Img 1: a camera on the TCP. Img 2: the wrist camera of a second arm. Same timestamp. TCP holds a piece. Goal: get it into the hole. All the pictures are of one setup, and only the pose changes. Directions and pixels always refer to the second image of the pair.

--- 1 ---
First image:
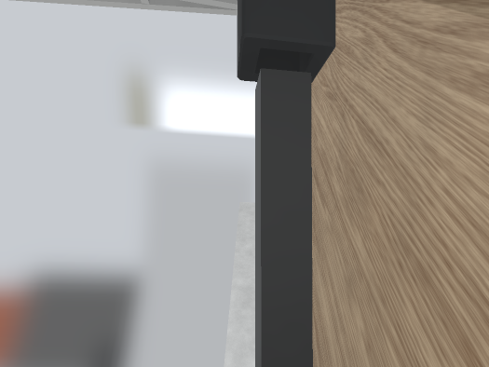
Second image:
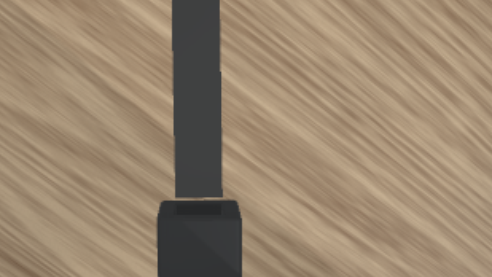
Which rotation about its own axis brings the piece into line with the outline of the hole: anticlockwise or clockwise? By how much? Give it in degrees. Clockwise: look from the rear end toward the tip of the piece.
0°
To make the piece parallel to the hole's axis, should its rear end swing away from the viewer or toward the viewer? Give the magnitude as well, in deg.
0°
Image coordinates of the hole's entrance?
[199, 208]
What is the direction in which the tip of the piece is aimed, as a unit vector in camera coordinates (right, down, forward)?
[0.02, 1.00, 0.06]

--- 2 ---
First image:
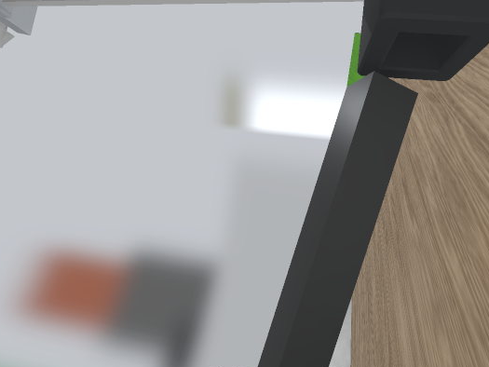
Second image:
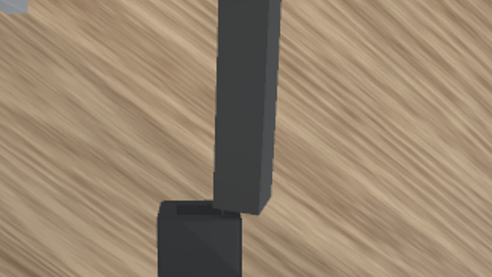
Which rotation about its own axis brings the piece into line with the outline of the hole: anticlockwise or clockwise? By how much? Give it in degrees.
21° anticlockwise
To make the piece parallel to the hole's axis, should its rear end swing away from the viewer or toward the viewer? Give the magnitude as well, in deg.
12° away
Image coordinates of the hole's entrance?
[199, 208]
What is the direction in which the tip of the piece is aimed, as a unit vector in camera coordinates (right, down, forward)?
[-0.02, 0.96, 0.26]

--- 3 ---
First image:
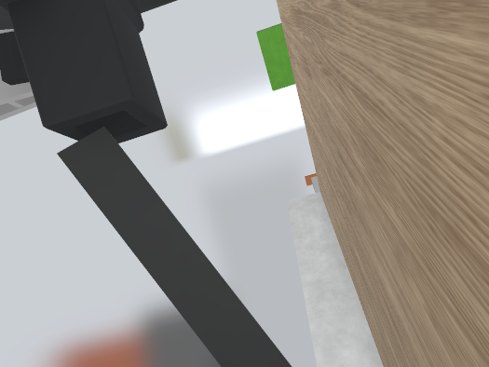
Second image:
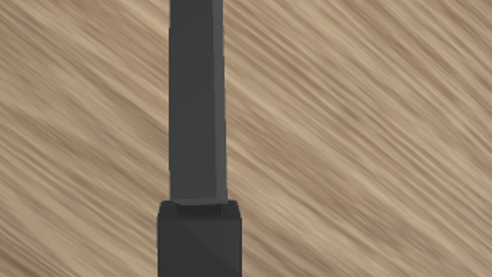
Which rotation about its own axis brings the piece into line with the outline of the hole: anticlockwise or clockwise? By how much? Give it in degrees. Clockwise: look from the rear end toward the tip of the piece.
15° anticlockwise
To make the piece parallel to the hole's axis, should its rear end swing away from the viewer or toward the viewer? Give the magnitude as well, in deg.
21° toward
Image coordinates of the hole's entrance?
[199, 208]
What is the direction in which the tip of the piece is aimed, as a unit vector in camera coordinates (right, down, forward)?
[0.02, 0.95, -0.30]

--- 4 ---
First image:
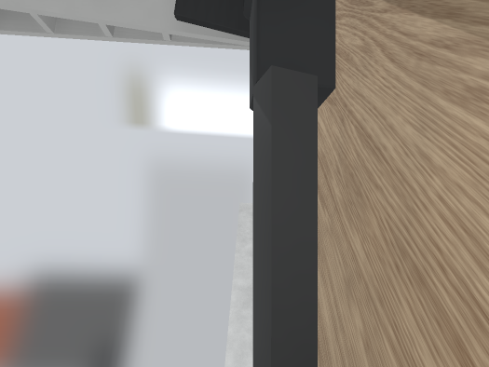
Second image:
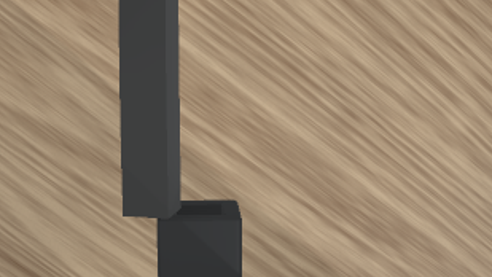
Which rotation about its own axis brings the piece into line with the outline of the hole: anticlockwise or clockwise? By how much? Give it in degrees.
14° anticlockwise
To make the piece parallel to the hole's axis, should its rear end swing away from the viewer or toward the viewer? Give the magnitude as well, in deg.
0°
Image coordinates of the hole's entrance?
[199, 208]
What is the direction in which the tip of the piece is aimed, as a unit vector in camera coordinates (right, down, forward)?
[0.01, 1.00, 0.06]

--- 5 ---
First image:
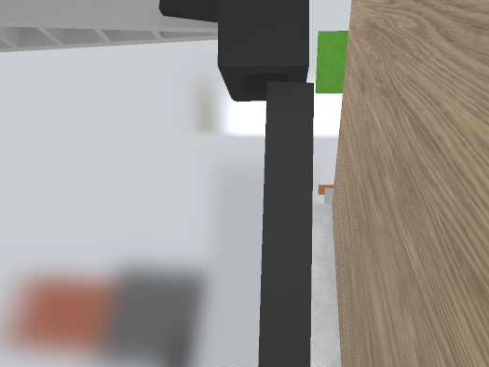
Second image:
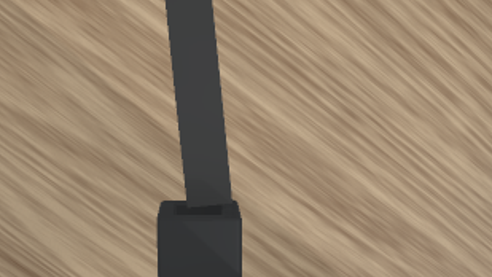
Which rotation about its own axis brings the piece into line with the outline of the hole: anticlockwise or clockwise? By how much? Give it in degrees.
2° anticlockwise
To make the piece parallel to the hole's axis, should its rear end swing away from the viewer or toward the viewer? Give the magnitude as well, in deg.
1° away
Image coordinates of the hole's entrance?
[199, 208]
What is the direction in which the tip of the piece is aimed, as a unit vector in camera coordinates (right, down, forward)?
[0.10, 0.99, 0.08]
